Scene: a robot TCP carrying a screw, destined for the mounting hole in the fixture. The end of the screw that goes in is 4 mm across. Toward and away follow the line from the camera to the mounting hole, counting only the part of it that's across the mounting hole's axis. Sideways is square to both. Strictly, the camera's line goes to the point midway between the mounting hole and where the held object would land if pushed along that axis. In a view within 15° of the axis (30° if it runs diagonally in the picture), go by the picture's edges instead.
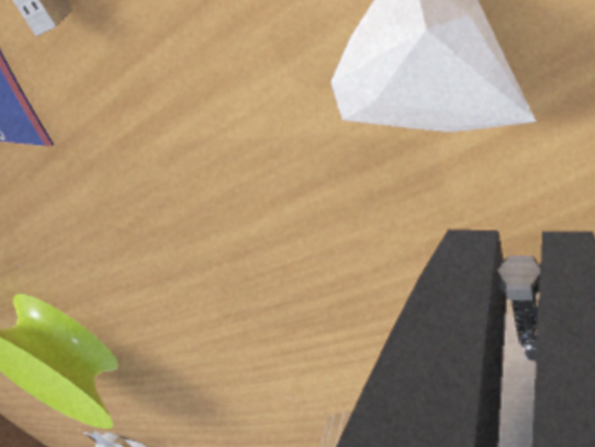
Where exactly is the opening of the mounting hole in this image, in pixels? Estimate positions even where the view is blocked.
(536, 349)
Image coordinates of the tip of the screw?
(529, 340)
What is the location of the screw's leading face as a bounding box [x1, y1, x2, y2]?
[518, 330, 541, 350]
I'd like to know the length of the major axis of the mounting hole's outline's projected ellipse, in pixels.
24
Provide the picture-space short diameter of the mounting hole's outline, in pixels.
19
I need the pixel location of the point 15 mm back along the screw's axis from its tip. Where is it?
(523, 297)
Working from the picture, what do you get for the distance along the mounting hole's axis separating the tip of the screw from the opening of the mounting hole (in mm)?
5.4
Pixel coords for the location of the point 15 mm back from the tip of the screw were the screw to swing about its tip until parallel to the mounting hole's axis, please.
(508, 293)
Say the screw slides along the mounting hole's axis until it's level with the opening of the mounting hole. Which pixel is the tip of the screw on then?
(536, 354)
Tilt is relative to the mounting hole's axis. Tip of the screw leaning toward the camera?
No
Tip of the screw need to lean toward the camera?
Yes
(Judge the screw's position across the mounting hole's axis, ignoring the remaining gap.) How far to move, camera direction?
1.0 mm away from the camera.
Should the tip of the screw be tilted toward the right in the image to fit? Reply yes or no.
yes
